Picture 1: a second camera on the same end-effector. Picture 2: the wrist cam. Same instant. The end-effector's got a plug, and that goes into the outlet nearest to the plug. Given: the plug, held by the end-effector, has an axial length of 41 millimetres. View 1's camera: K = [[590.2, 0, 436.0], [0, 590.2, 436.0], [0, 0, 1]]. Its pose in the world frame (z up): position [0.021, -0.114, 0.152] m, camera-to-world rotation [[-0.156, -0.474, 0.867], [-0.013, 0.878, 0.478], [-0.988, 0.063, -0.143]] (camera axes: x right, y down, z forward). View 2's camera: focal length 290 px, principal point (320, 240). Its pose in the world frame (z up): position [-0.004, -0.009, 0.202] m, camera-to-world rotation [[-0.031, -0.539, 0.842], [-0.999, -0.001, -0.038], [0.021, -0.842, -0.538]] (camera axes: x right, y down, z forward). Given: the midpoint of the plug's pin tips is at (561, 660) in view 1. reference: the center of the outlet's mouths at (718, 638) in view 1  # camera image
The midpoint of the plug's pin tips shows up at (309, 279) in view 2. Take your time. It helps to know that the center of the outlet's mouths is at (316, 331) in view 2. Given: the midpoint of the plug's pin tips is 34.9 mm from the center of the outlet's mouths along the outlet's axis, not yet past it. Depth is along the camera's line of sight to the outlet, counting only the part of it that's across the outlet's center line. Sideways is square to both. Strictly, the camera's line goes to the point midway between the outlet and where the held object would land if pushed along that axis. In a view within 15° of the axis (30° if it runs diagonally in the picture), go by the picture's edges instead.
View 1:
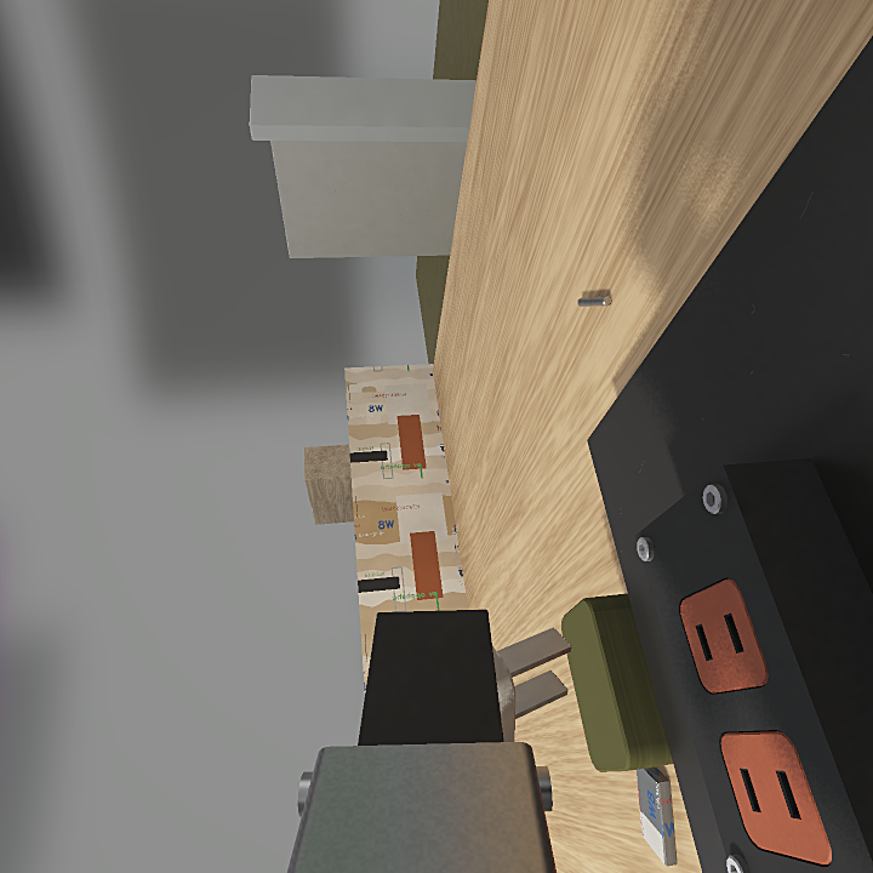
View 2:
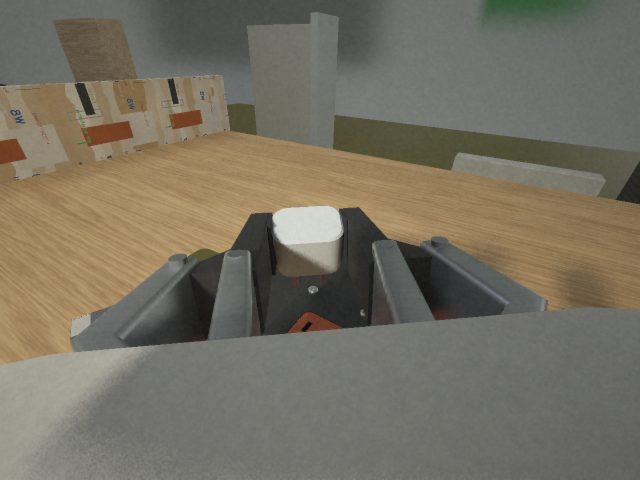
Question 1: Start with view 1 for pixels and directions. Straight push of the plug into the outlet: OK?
No. Swing the plug's back end 14 degrees toward the top of the picture and 10 degrees to the far side, pivoting on its leading end. Turn it 38 degrees clockwise, as seen from its back end. Move the plug 1 mm toward the top of the picture and 5 mm to the near side. Then slide it straight in.

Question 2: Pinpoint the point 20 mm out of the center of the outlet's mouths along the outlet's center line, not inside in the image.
(633, 648)

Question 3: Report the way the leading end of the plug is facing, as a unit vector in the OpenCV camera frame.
[0.90, -0.22, 0.38]

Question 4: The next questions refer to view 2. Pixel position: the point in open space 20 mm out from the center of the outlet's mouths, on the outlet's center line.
(316, 305)

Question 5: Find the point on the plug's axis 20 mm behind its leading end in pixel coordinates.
(308, 255)

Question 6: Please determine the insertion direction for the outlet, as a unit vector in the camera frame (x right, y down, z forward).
[-0.02, 0.84, 0.54]

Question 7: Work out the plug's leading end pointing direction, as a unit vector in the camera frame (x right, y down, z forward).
[-0.01, 0.64, 0.76]

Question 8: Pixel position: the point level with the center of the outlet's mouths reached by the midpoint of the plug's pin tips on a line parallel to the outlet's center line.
(309, 328)

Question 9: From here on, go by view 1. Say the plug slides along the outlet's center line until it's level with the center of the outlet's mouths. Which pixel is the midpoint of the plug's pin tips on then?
(708, 642)
